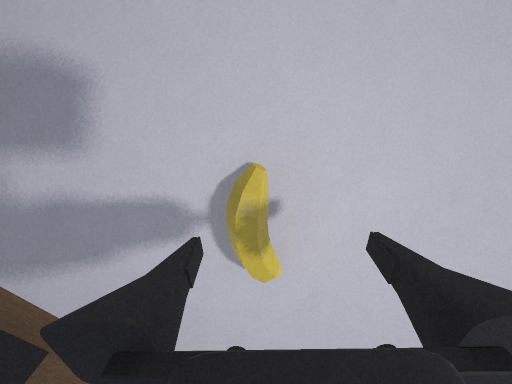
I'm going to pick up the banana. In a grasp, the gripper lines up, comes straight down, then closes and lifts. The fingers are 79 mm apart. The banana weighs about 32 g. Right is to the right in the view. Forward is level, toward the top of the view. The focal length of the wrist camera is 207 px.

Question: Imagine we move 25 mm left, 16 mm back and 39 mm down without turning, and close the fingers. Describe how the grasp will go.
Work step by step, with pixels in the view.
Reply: Open fingertips: (182, 223) and (298, 220)
Their height above the table: 6 mm
Way in: clear.
The fingers overlap it by 17 mm from their tips.
Width at the pads: 27 mm
Once gripped, the pads press on it head-on.
Weight: about 32 g
Center of mass: (253, 235), 11 mm horizontally from the middle of where it's gripped
The pads can hold that.
Answer: It's held firmly, and lifts cleanly.

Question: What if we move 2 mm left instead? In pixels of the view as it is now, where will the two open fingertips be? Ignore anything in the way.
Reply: (198, 245) and (363, 240)

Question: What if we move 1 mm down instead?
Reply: (202, 244) and (367, 239)

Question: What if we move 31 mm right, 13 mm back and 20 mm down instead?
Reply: (264, 239) and (399, 235)

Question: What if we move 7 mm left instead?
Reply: (186, 244) and (351, 240)

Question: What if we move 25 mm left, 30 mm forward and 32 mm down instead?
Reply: (164, 163) and (307, 158)

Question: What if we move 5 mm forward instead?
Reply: (200, 236) and (370, 231)

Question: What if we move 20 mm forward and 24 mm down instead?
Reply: (208, 186) and (355, 180)
